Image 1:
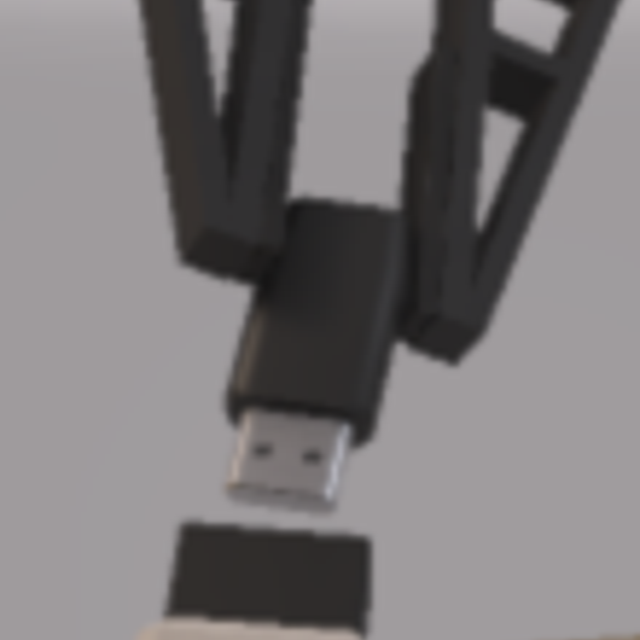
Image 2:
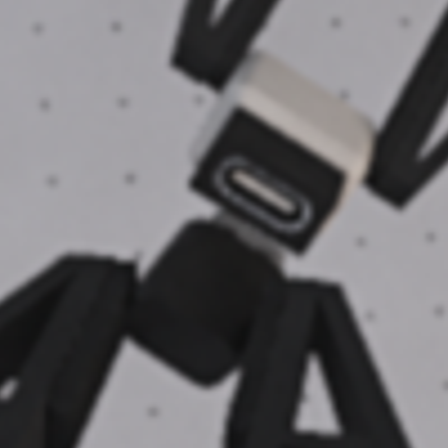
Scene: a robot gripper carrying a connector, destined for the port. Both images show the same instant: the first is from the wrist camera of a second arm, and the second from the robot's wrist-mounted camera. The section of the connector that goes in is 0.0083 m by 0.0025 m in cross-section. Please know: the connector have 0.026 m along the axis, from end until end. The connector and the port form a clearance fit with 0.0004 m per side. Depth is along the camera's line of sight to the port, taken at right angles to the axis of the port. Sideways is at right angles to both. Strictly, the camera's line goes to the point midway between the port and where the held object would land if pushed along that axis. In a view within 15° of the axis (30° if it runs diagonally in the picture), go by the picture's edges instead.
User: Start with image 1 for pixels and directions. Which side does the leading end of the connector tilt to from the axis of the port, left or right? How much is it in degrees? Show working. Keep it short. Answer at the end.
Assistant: Leading end at (279, 501)
20 mm back along its center line: (331, 286)
If it were straight, that would be at (311, 284)
The difference has a component of 20.4 px right
At about 13.26 px/mm, that's 20.4 / 13.26 = 1.5 mm
Its tail end leans asin(1.5 / 20) = 4° that way, so its leading end points left
Answer: 4° left

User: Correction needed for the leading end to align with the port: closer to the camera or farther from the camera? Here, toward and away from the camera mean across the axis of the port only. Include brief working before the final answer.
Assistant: Image 1: leading end at (279, 501), port at (278, 554)
Image 2: leading end at (247, 240), port at (263, 194)
Let g be the gap along the axis, d the offset away from image 1's camera, and s the offset to the right in image 1
s ≈ -0.5 mm
In image 1 it looks 3.8 mm out along the axis: 0.84 g - 0.54 d = 3.8
In image 2 it looks 4.5 mm out along the axis: 0.37 g + 0.93 d - 0.05 s = 4.5
Solving: g = 6.1 mm, d = 2.4 mm
Answer: Closer

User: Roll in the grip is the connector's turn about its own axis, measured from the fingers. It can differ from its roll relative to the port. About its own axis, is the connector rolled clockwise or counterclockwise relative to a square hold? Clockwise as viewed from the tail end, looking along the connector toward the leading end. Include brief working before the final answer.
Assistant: Across its leading end, its midline runs from (223, 493) to (335, 509)
Square in the fingers, that would run from (227, 479) to (329, 523)
So it's rolled about 28° clockwise
Answer: Clockwise

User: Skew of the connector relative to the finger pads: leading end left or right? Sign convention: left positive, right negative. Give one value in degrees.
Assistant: 5

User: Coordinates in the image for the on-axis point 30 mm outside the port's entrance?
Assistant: (326, 224)

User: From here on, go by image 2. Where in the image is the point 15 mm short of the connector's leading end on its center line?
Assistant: (211, 295)

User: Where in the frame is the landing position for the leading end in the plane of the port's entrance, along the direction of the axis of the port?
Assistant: (257, 217)

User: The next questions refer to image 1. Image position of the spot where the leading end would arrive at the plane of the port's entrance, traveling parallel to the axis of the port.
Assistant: (268, 572)
